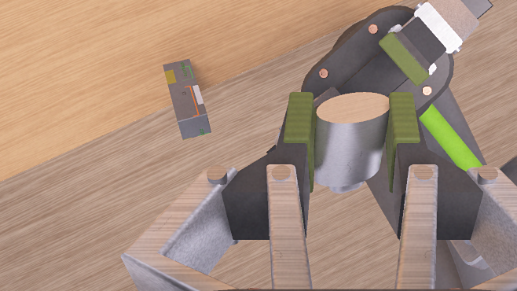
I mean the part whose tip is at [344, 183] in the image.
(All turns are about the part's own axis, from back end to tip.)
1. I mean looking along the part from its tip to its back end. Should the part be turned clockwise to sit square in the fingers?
No
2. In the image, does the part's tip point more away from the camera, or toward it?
Away
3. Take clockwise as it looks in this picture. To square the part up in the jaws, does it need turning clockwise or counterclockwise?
Clockwise
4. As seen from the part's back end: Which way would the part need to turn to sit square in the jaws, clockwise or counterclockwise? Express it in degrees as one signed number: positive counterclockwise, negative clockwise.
-23.9
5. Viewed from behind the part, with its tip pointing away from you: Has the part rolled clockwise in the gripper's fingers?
No
